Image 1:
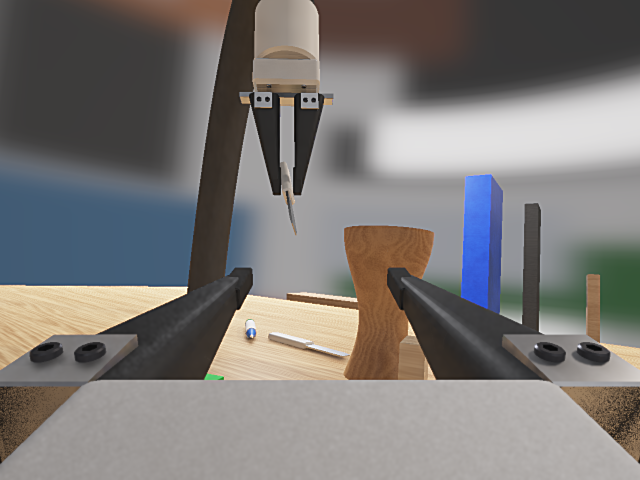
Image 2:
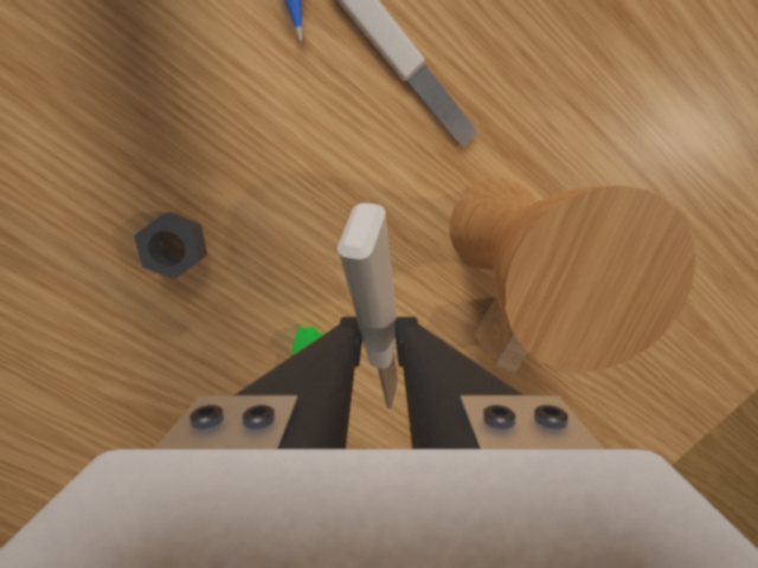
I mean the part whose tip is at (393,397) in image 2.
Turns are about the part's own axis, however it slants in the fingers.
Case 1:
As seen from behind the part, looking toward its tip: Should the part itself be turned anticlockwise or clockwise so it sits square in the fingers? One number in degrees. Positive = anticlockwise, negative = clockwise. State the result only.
15
